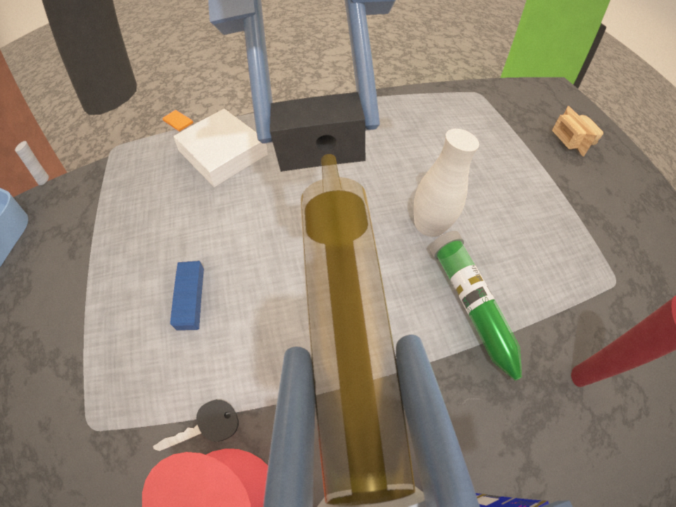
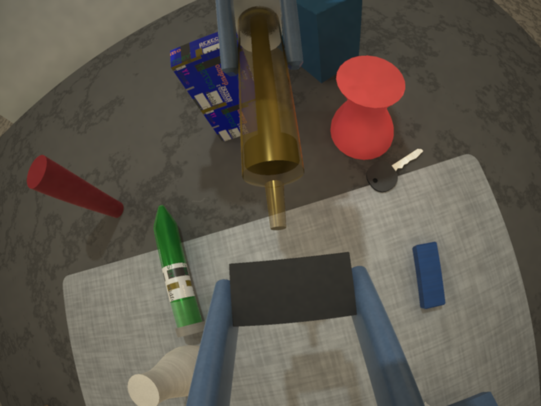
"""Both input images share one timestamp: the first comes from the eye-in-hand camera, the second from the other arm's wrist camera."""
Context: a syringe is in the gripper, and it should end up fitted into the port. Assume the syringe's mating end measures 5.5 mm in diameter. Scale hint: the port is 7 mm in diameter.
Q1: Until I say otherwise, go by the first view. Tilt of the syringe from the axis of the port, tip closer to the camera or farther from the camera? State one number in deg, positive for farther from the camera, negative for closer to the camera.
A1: 0

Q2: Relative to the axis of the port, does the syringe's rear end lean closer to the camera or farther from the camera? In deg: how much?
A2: 0°

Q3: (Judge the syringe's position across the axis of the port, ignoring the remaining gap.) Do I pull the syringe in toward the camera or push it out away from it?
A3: Push it out away from the camera, 1.6 mm.

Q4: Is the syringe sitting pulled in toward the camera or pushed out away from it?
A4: Pulled in toward the camera, 1.6 mm.
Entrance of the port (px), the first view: [326, 142]
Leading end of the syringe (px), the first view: [328, 159]
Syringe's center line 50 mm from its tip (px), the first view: [347, 312]
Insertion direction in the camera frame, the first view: [-0.10, -0.85, 0.51]
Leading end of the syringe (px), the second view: [278, 228]
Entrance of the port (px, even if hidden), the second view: [282, 263]
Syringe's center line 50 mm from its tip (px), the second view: [265, 89]
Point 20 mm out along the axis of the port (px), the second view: [275, 195]
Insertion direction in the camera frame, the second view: [0.08, 0.94, -0.33]
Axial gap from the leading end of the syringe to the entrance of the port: 9.5 mm
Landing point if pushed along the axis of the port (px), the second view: [281, 262]
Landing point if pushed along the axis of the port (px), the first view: [325, 139]
